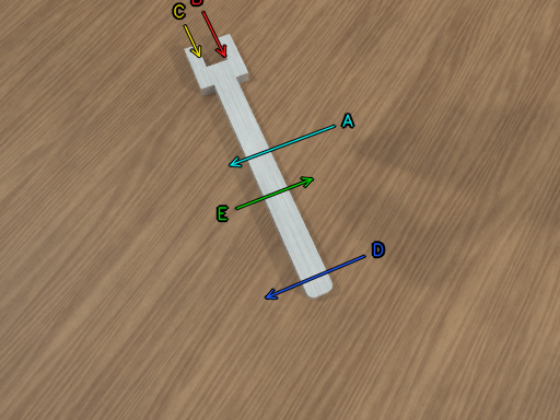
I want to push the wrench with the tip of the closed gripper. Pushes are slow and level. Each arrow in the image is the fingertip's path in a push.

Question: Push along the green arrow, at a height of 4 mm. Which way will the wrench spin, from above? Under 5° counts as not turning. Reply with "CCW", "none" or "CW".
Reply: CCW
